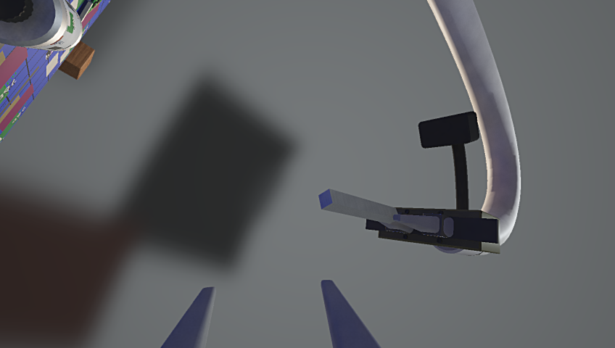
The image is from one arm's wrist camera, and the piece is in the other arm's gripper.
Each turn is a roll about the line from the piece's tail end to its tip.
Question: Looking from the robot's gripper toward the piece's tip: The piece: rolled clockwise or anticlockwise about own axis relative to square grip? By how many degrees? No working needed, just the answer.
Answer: 26 degrees clockwise

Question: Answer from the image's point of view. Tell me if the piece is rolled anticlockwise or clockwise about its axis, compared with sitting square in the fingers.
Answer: anticlockwise

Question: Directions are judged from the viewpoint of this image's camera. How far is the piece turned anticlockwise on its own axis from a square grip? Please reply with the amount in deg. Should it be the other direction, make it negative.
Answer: 26

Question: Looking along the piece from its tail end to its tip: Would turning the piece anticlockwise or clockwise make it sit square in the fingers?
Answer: anticlockwise
